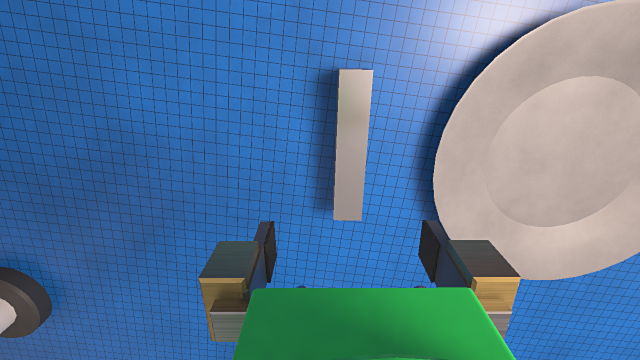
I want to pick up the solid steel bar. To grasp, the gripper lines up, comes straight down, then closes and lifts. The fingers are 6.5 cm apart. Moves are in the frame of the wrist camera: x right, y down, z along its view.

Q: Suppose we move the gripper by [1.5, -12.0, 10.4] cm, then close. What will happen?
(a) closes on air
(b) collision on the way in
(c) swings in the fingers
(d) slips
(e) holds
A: c
